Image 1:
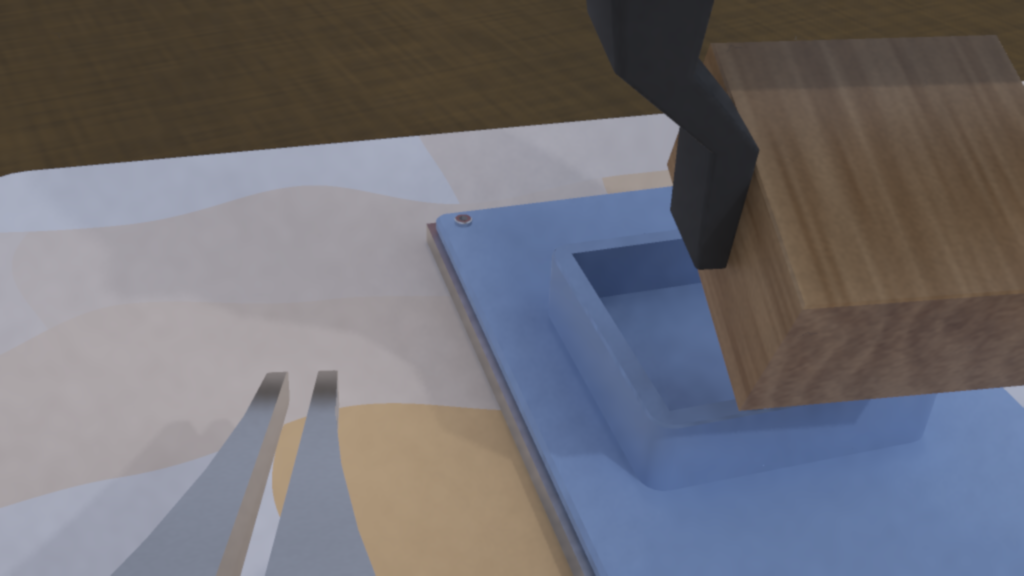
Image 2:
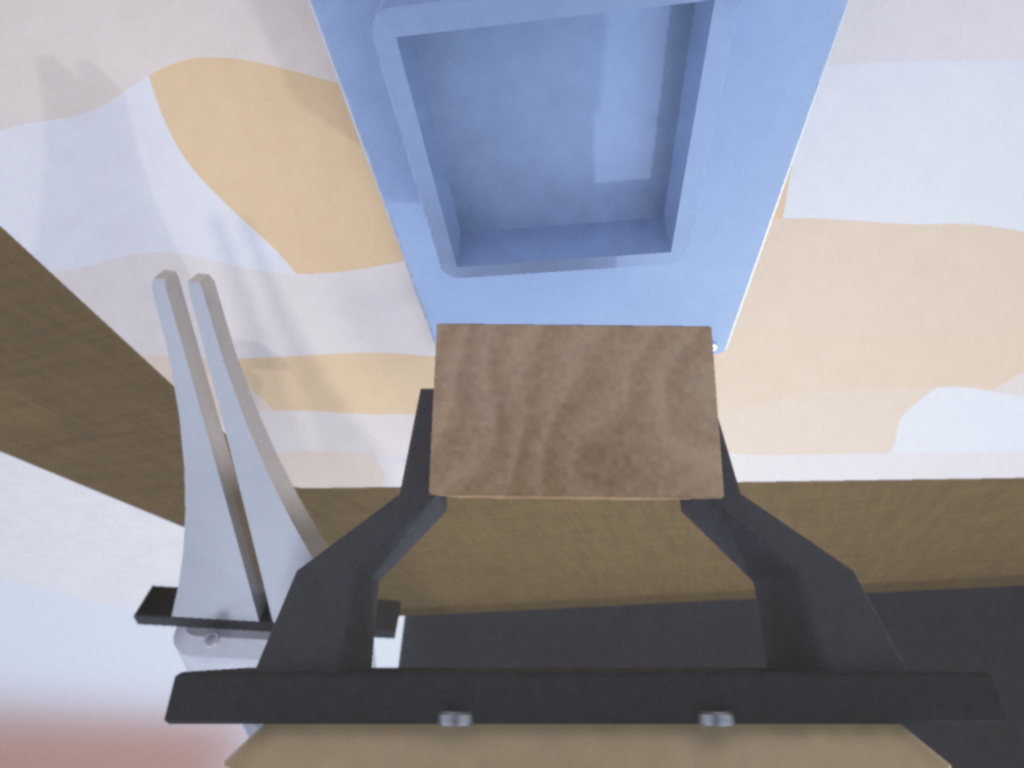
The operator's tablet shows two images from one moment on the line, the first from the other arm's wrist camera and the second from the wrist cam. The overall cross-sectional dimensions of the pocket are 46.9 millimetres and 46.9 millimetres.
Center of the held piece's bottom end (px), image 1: (837, 270)
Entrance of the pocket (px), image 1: (736, 306)
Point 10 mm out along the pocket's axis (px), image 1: (745, 260)
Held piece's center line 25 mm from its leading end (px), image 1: (905, 163)
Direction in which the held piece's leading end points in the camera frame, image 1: [-0.11, 0.55, 0.83]
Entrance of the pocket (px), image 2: (557, 163)
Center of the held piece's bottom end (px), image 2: (561, 360)
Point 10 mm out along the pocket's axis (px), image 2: (558, 197)
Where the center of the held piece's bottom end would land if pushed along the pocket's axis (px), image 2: (558, 269)
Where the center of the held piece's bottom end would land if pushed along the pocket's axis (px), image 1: (804, 399)

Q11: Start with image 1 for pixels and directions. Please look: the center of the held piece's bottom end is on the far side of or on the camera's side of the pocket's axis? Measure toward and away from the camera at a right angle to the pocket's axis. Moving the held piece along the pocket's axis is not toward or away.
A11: Camera's side

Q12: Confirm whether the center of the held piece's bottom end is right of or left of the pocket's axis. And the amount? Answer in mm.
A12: Right, 14.5 mm

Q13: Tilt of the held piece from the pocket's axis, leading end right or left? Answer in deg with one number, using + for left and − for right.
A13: 10.7

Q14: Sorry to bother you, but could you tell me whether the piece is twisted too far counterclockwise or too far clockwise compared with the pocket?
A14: Clockwise

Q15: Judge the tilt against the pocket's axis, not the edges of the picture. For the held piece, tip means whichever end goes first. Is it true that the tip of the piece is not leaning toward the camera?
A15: Yes

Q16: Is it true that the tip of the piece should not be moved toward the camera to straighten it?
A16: No

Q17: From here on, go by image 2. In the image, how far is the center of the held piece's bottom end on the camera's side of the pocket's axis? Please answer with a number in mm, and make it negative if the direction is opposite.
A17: -26.3

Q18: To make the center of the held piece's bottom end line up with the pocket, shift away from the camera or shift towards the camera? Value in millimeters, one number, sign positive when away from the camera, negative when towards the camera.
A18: -26.3
